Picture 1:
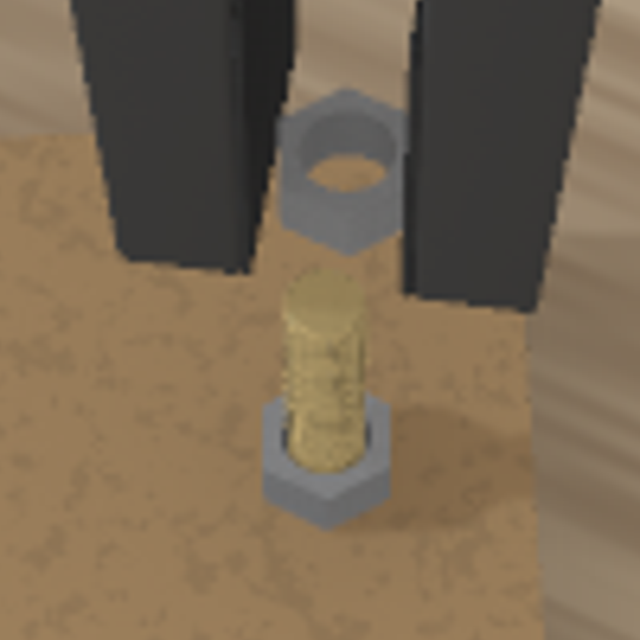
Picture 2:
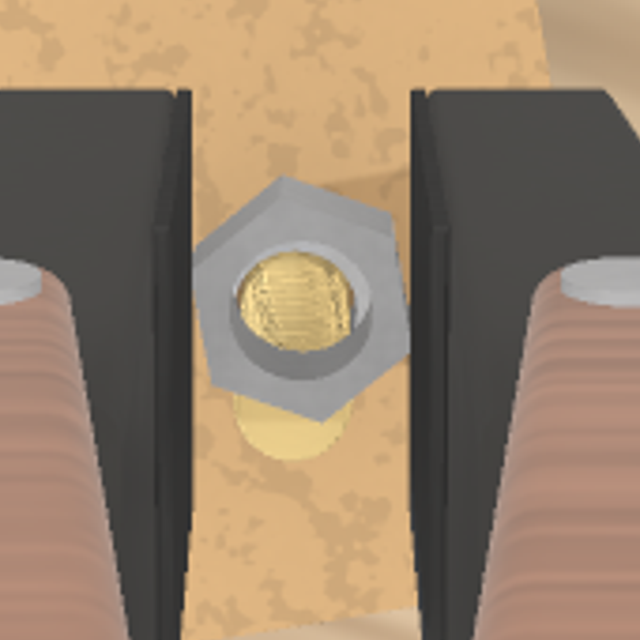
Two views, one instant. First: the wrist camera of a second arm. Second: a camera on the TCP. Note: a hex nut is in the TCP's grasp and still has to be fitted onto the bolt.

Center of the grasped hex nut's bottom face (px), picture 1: (347, 194)
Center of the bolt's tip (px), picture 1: (325, 301)
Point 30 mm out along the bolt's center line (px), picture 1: (323, 31)
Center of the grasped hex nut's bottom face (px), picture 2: (302, 283)
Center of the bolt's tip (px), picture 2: (293, 406)
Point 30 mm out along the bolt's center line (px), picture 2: (288, 615)
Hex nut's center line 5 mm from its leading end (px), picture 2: (301, 310)
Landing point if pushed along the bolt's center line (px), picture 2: (302, 267)
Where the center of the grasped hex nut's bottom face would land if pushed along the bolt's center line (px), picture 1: (347, 220)
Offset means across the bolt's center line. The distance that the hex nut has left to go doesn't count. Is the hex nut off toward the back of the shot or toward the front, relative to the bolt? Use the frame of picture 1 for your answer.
Toward the back
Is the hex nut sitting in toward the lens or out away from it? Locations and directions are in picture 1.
out
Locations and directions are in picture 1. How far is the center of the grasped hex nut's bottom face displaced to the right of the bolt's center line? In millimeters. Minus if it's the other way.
+1.6
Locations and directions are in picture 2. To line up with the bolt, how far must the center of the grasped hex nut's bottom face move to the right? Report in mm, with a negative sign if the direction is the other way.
-0.4
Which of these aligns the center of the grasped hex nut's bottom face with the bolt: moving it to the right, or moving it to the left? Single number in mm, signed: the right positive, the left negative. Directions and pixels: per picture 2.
-0.4
